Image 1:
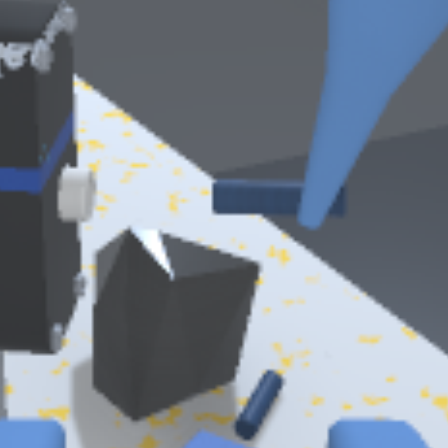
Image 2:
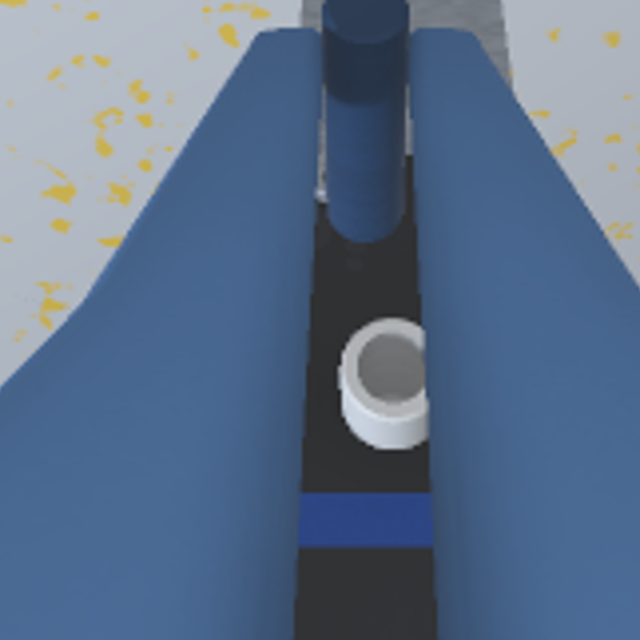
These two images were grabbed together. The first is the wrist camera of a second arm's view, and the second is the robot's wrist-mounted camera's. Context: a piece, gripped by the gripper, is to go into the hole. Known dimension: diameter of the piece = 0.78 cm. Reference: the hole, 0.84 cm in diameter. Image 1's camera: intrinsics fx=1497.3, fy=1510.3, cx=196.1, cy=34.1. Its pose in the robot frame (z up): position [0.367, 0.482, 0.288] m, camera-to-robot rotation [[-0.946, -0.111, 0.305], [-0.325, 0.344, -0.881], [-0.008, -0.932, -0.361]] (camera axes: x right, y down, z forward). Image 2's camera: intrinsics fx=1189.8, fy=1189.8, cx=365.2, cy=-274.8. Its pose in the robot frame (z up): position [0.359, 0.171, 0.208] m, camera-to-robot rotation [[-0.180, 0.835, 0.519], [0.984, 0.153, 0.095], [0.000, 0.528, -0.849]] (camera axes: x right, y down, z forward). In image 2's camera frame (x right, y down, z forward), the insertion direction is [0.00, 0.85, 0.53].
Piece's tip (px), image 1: (213, 196)
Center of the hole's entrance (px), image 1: (90, 194)
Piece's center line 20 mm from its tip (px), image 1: (300, 198)
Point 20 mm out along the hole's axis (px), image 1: (176, 200)
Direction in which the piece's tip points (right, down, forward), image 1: [-0.99, -0.01, 0.16]
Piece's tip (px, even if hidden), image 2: (365, 210)
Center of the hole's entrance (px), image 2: (393, 366)
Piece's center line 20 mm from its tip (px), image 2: (365, 82)
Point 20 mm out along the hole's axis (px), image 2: (395, 260)
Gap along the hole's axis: 28 mm
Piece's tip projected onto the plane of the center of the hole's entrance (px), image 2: (365, 365)
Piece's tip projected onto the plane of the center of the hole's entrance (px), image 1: (93, 189)
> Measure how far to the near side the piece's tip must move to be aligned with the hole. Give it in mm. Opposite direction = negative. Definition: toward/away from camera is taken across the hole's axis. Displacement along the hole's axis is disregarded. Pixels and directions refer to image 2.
0
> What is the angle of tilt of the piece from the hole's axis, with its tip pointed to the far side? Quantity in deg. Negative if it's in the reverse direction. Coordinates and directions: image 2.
2
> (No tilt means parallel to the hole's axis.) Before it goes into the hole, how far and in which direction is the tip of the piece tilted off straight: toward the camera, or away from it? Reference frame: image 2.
2° away from the camera
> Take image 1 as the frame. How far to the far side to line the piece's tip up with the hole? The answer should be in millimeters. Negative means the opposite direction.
-3
